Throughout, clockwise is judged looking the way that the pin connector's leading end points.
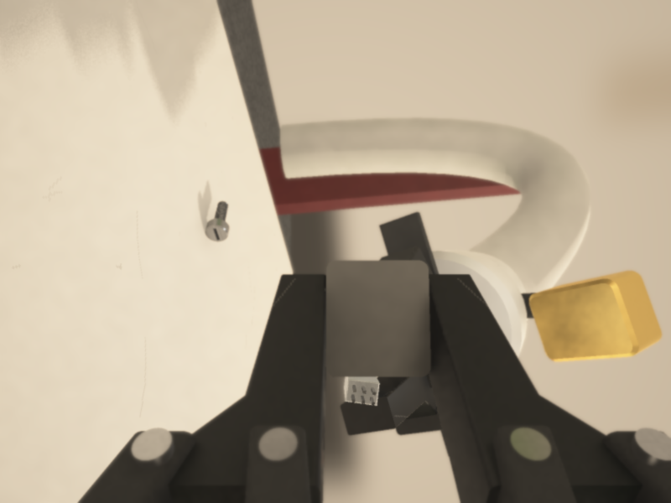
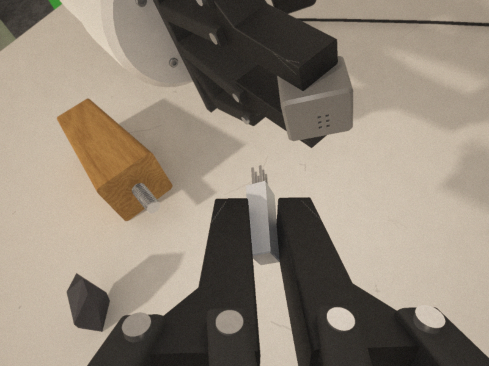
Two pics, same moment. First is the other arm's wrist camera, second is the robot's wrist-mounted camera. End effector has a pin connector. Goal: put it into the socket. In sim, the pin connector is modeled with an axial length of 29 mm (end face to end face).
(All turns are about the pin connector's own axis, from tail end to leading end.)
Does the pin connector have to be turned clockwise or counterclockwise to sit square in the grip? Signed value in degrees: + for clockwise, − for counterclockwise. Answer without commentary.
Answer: 24
